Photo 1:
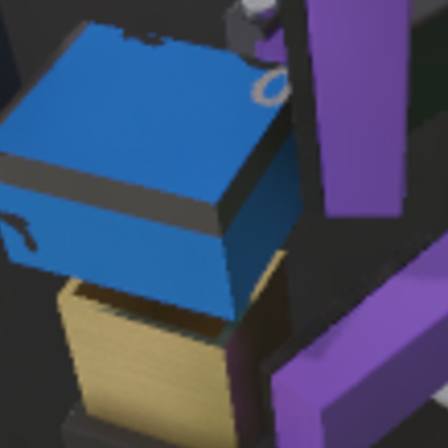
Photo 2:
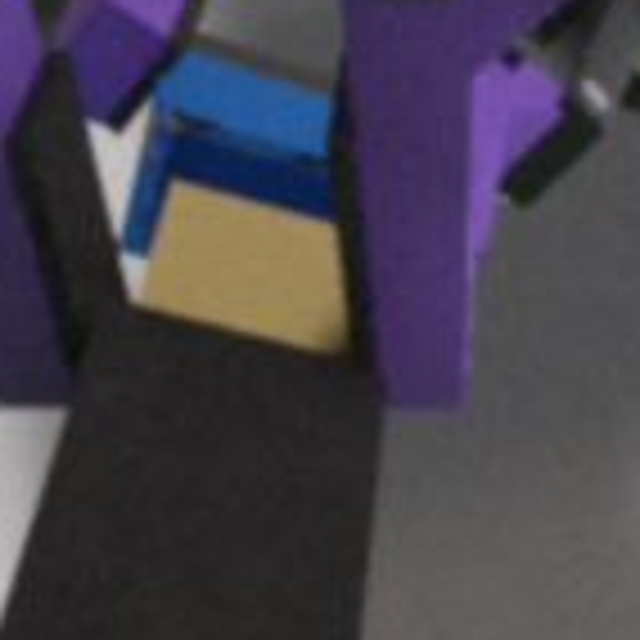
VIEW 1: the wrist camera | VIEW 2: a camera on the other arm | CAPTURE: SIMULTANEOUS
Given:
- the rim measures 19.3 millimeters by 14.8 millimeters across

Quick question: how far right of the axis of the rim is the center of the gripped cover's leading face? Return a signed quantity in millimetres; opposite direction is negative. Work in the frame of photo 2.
-1.9

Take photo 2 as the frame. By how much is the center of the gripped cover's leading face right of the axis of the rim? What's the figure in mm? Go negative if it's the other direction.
-1.9

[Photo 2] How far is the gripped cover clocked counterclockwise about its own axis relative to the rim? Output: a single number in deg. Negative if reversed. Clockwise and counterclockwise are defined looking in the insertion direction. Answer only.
1

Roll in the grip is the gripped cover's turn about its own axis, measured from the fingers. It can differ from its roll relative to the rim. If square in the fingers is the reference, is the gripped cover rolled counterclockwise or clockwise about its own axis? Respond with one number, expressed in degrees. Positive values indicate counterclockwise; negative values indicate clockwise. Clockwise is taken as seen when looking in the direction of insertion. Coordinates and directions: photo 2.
-20

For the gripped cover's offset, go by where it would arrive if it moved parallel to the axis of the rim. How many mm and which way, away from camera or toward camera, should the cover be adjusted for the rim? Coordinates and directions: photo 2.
1.8 mm toward the camera.

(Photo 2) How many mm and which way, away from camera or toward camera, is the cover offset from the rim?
1.8 mm away from the camera.
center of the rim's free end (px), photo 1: (172, 274)
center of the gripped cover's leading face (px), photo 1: (168, 224)
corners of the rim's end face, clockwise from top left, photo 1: (126, 205), (284, 251), (223, 349), (56, 297)
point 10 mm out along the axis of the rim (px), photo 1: (161, 206)
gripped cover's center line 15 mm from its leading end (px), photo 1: (144, 107)
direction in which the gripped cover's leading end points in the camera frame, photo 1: [0.02, 0.70, 0.71]
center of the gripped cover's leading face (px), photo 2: (249, 217)
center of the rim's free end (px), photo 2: (258, 267)
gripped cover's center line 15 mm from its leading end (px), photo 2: (272, 138)
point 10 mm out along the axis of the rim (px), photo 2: (271, 207)
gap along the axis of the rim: 9.9 mm
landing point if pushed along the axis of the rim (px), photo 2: (235, 276)
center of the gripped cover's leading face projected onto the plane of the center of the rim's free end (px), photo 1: (179, 291)
